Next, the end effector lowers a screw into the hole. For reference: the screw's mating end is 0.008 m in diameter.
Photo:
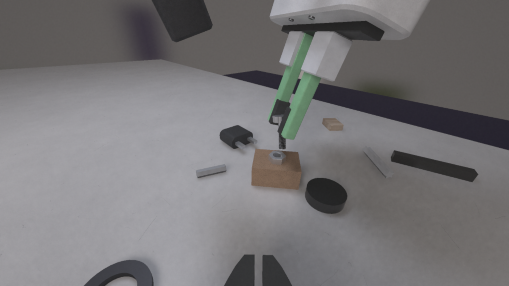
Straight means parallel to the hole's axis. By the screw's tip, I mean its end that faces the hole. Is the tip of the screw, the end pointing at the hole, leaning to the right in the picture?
Yes
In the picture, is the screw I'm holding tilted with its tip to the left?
No
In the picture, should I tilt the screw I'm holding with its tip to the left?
Yes
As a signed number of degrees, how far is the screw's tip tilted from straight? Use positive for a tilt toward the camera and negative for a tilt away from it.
+14°
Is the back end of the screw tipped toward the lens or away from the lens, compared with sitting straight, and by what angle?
Away from the lens, 14°
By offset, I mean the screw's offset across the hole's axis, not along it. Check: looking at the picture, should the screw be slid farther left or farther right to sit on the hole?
Farther left
